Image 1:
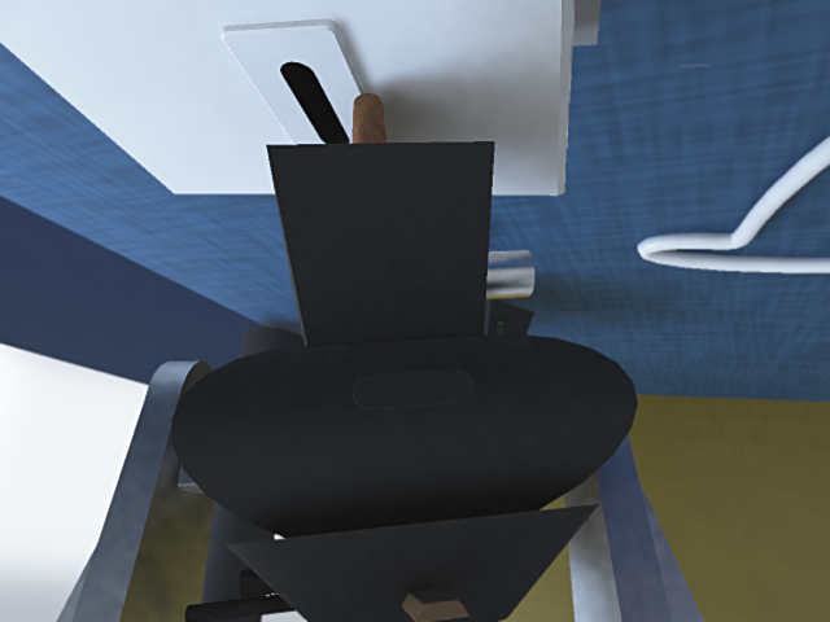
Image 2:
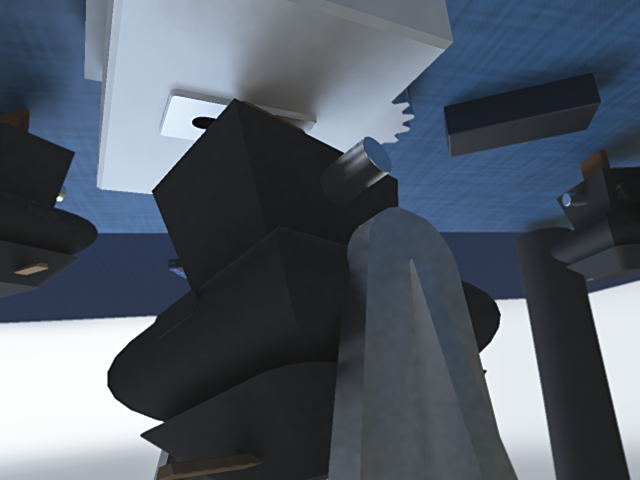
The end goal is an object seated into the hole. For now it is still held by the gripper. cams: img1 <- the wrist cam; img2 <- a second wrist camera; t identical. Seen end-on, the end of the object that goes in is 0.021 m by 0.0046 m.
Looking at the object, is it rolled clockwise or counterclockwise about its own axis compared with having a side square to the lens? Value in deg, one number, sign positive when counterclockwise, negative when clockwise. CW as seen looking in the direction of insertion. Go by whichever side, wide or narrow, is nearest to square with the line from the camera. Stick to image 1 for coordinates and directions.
-6
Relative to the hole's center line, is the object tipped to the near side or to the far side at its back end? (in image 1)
near side
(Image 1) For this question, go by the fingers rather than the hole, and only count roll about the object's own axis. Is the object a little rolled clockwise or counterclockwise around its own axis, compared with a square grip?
clockwise
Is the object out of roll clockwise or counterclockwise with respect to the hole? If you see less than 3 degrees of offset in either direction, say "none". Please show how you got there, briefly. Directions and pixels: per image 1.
Across its tip, its midline runs from x=352, y=134 to x=378, y=133
Matched to the hole, that would run from x=352, y=136 to x=378, y=131
So it's rolled about 19° clockwise
Answer: clockwise
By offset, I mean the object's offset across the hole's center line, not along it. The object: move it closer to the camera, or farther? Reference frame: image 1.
Closer
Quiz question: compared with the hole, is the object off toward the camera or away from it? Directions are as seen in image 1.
Away from it
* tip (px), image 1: x=365, y=133
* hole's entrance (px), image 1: x=317, y=108
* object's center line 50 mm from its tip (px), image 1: x=392, y=431
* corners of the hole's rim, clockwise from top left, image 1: x=274, y=63, x=308, y=61, x=353, y=146, x=325, y=147
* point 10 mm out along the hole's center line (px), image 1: x=307, y=162
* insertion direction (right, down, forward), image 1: [0.12, -0.95, 0.29]
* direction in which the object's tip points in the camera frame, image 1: [-0.10, -0.94, 0.32]
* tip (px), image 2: x=270, y=122
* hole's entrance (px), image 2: x=238, y=128
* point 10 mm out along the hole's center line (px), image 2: x=240, y=167
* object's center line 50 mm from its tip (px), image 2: x=311, y=329
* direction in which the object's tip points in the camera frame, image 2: [-0.19, -0.87, 0.46]
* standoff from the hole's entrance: 1.1 mm
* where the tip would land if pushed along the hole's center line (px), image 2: x=270, y=118
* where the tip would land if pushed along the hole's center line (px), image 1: x=366, y=128
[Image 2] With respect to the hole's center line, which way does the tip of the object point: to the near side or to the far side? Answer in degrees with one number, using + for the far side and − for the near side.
+12
